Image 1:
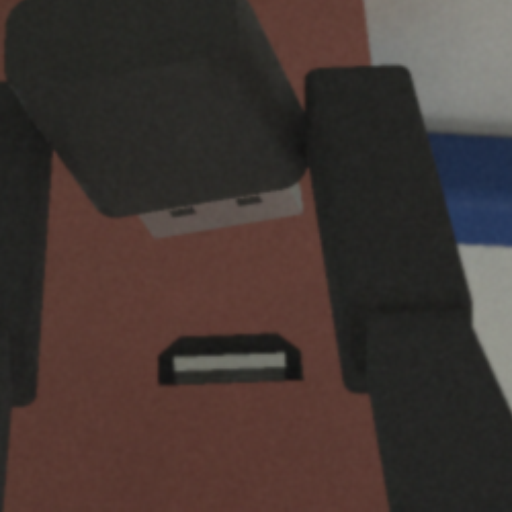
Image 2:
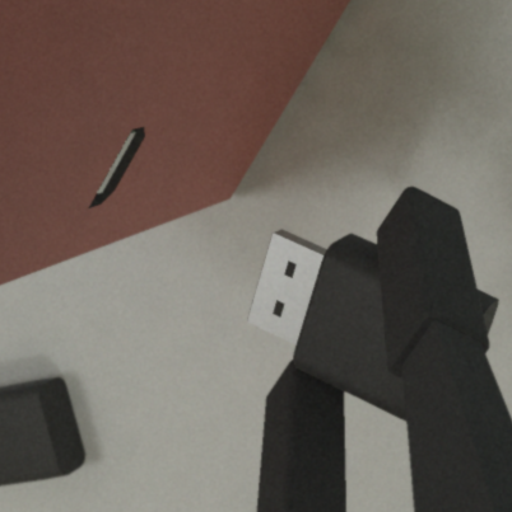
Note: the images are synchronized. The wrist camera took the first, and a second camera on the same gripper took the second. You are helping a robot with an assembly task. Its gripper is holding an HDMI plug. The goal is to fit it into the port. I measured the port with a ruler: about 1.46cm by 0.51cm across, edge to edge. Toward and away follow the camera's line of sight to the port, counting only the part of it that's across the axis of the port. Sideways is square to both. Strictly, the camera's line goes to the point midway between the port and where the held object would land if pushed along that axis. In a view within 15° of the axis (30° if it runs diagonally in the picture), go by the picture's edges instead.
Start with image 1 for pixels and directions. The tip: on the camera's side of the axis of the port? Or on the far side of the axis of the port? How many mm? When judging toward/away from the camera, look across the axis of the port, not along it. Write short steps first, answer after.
Image 1: tip at (227, 205), port at (229, 358)
Image 2: tip at (265, 273), port at (120, 166)
Let g be the gap along the axis, d the offset away from image 1's camera, and s the offset to the right in image 1
s ≈ -0.2 mm
In image 1 it looks 13.5 mm out along the axis: 0.39 g + 0.92 d = 13.5
In image 2 it looks 25.6 mm out along the axis: 0.93 g + 0.34 d + 0.16 s = 25.6
Solving: g = 26.3 mm, d = 3.5 mm
Answer: Far side, 3.5 mm
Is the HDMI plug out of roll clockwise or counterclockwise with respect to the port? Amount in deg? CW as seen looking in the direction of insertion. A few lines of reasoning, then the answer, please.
Across its tip, its midline runs from (154, 217) to (301, 192)
Matched to the port, that would run from (154, 217) to (301, 192)
So it's rolled about 0°
Answer: 0°
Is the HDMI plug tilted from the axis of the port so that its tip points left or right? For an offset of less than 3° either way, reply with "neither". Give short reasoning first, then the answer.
Tip at (227, 205)
30 mm back along its center line: (126, 38)
If it were straight, that would be at (226, 28)
The difference has a component of 100.2 px left
At about 12.5 px/mm, that's 100.2 / 12.5 = 8.0 mm
Its tail end leans asin(8.0 / 30) = 15° that way, so its tip points right
Answer: Right
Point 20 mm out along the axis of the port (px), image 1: (229, 271)
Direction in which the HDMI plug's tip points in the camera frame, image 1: [0.31, 0.61, 0.73]
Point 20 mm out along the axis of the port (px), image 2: (220, 250)
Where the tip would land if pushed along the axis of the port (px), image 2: (133, 163)
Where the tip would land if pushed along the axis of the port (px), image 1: (227, 326)
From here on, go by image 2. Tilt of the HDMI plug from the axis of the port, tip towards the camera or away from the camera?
Away
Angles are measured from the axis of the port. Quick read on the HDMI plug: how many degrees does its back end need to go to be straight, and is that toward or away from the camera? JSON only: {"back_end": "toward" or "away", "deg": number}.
{"back_end": "away", "deg": 7}
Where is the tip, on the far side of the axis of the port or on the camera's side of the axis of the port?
Far side
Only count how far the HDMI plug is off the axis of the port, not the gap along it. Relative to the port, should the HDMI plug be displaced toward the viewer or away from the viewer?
Toward the viewer
